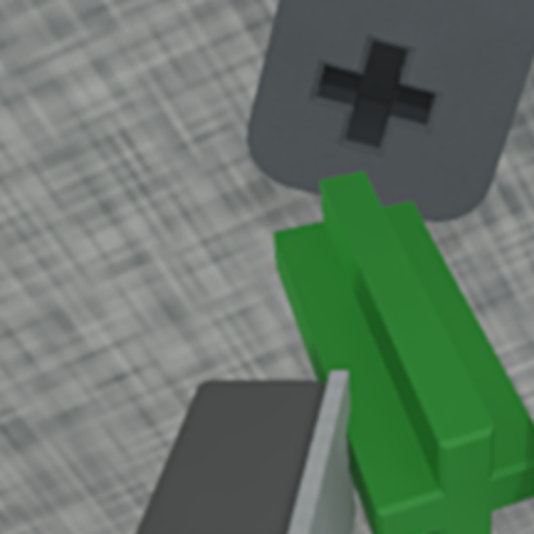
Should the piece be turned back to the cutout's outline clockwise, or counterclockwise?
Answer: clockwise
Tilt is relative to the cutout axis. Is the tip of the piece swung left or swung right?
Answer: It's swung left.
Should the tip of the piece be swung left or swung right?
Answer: It should be swung right.
